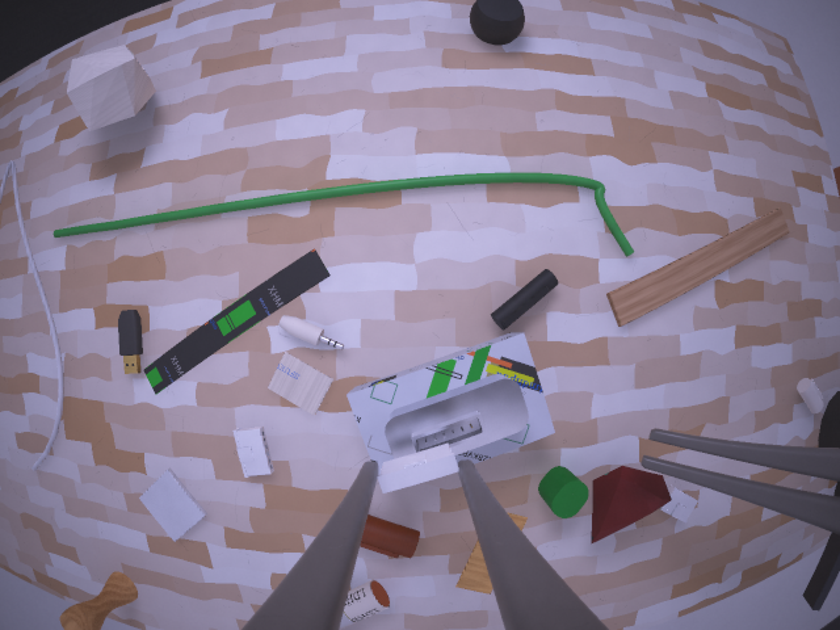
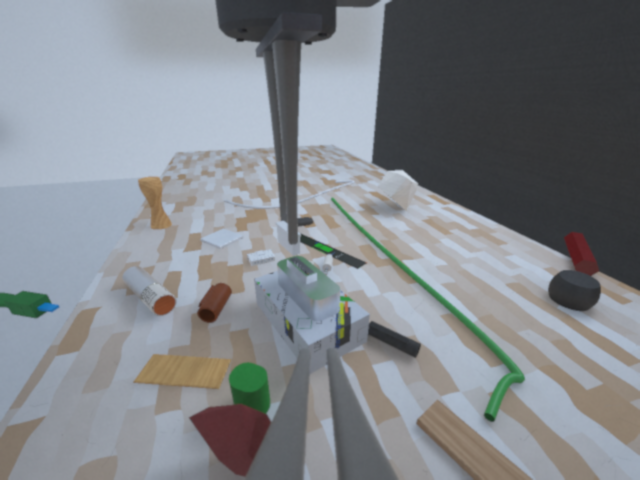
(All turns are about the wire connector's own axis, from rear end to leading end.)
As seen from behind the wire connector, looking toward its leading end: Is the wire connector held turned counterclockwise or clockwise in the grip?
counterclockwise
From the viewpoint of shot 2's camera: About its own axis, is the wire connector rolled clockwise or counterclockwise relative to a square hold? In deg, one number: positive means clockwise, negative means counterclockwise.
-17
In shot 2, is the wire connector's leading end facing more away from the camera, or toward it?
away
